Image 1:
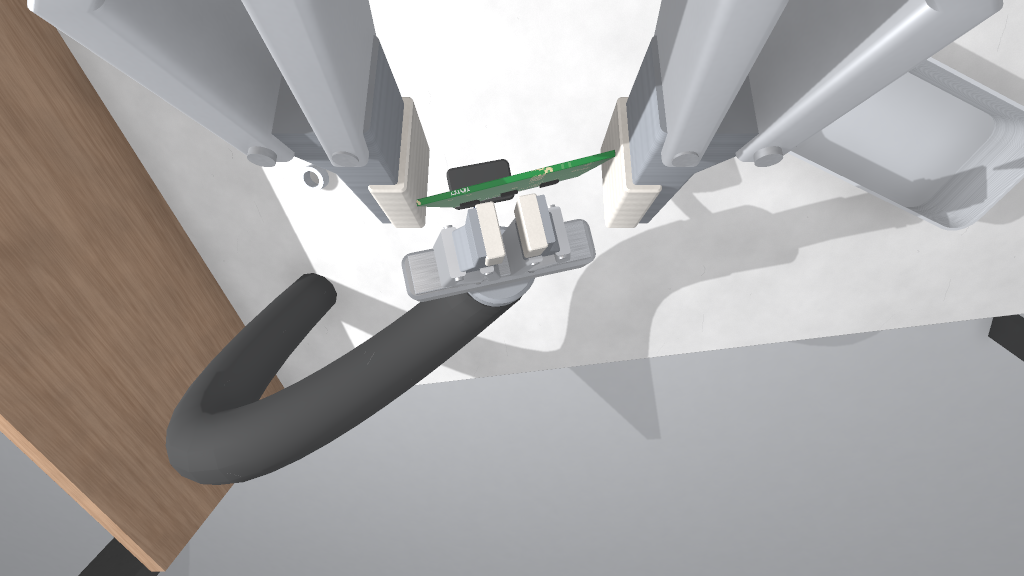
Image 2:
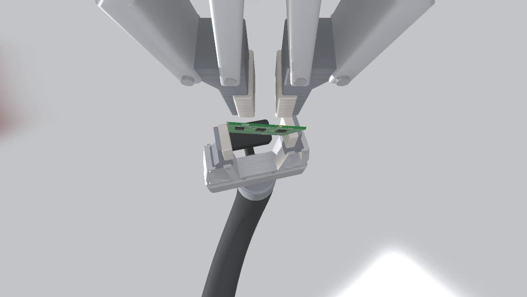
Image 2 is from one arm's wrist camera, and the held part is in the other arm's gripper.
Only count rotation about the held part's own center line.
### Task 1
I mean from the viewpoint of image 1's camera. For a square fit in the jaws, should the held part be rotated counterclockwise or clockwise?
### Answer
Clockwise
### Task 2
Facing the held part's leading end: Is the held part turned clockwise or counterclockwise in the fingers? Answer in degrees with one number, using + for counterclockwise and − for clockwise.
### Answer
-14
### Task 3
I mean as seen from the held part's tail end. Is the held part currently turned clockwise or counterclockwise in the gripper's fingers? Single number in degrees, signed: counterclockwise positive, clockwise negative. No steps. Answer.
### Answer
14
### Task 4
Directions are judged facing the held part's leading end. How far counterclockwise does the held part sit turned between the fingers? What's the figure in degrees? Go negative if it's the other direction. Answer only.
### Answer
-14
